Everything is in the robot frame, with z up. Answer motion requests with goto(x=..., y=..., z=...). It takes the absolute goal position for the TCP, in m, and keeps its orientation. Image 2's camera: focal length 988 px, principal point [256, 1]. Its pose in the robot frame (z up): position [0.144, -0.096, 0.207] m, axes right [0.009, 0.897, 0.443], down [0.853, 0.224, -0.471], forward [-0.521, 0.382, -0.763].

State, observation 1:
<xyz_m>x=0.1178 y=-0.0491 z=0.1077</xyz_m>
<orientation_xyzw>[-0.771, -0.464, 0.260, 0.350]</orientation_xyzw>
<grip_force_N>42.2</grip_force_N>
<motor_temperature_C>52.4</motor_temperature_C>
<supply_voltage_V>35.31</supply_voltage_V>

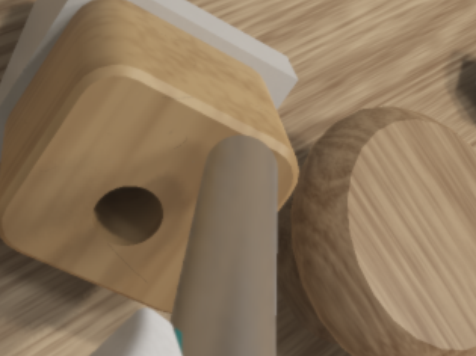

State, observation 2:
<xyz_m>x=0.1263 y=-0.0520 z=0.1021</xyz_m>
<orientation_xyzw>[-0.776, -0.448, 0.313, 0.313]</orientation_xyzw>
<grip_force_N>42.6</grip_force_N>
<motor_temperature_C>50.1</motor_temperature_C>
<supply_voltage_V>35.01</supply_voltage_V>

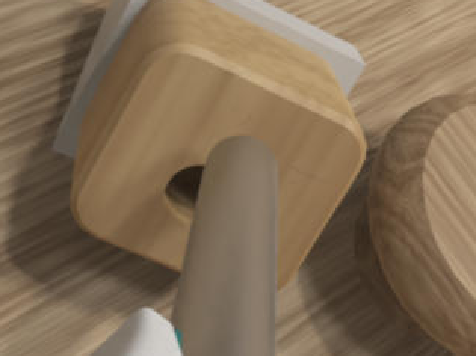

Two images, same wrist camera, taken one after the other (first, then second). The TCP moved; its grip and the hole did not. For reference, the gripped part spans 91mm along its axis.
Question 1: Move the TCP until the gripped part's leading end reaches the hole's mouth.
goto(x=0.1249, y=-0.0521, z=0.0831)

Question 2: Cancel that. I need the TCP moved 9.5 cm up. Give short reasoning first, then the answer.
Now at x=0.1263 y=-0.0520 z=0.1021
Move by x=0.0000 y=0.0000 z=0.0950
x: 0.1263 + 0.0000 = 0.1263
y: -0.0520 + 0.0000 = -0.0520
z: 0.1021 + 0.0950 = 0.1971
So: goto(x=0.1263, y=-0.0520, z=0.1971)
